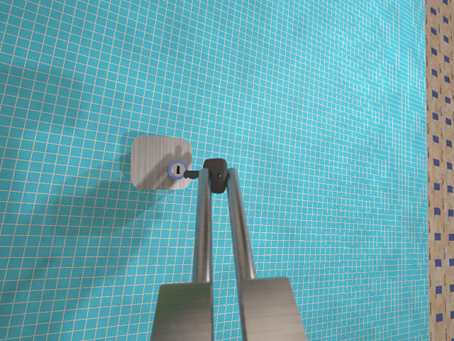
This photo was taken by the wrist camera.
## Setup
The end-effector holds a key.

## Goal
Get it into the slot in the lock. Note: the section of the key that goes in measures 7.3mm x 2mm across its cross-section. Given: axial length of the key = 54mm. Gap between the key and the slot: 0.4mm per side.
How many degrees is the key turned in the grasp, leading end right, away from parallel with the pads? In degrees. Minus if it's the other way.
-37
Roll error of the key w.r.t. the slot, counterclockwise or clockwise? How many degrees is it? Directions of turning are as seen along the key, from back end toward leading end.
Can't tell exactly from this view: somewhere between 16° clockwise and 15° counterclockwise. A closer look or another angle would help.
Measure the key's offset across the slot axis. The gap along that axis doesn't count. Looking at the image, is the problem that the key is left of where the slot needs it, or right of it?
It's right of it.
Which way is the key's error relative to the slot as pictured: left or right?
Right
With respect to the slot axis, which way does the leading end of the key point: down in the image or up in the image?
Up
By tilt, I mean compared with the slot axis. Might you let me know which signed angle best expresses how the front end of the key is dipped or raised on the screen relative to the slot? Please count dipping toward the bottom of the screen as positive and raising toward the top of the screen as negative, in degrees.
-3°
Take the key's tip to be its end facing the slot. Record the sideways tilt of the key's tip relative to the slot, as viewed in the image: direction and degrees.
Left, 21°
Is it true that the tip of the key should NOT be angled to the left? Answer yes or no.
yes
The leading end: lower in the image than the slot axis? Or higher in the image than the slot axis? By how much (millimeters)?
Lower, 5.8 mm
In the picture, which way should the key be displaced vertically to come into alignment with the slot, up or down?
Up
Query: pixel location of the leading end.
(184, 174)
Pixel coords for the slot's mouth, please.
(178, 169)
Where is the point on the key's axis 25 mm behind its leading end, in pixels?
(200, 175)
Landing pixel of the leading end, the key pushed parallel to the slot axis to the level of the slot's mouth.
(180, 175)
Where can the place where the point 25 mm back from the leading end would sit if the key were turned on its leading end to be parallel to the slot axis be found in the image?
(189, 172)
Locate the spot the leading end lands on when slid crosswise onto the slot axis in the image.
(181, 167)
